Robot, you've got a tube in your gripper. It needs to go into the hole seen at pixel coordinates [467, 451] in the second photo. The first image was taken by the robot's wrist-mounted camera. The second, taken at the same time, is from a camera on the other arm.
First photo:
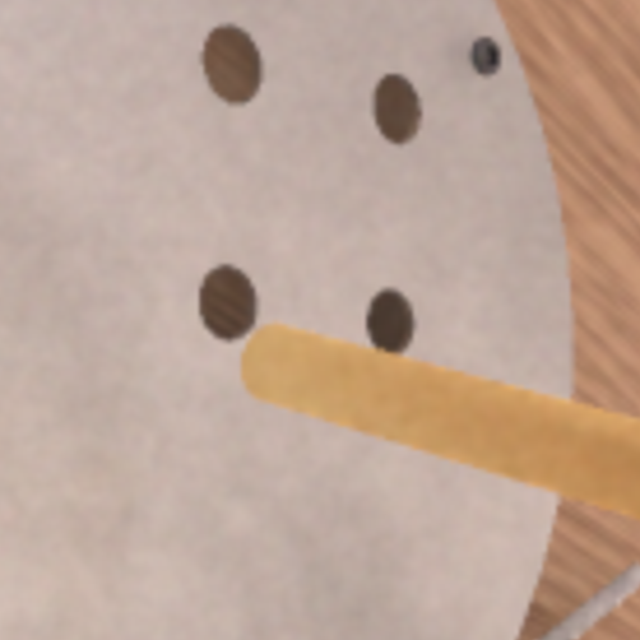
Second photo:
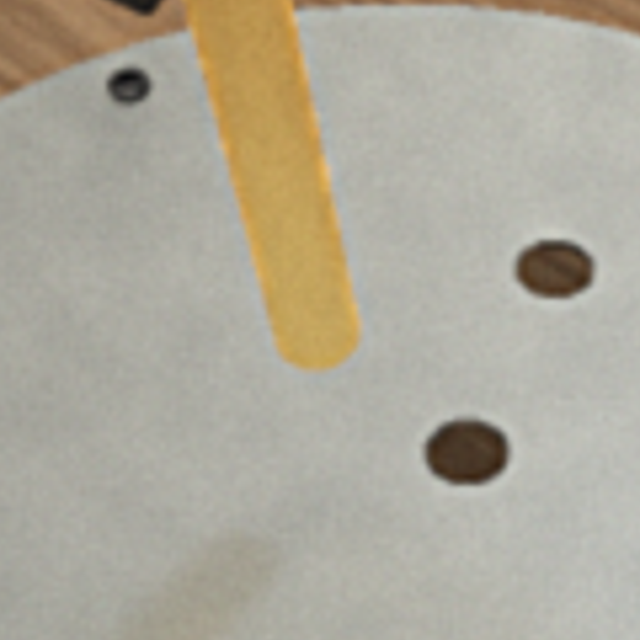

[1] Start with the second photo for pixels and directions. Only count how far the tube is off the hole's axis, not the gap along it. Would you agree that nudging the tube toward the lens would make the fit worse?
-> Yes
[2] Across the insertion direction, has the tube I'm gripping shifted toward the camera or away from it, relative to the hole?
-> It has shifted toward the camera.
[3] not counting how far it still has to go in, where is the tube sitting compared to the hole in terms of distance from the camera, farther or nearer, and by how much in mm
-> nearer, 2.3 mm
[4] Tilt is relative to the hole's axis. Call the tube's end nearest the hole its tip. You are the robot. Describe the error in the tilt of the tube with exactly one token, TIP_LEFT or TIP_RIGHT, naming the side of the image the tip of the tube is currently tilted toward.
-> TIP_RIGHT
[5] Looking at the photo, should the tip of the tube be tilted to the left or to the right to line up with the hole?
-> To the left.
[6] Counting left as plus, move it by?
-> -15.2 mm
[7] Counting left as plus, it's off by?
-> 15.2 mm
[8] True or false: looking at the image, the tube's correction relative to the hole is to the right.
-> True
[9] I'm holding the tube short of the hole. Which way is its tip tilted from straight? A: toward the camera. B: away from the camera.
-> B
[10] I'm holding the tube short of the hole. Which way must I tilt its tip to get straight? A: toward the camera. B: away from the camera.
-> A
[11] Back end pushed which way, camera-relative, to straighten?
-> Away from the camera.
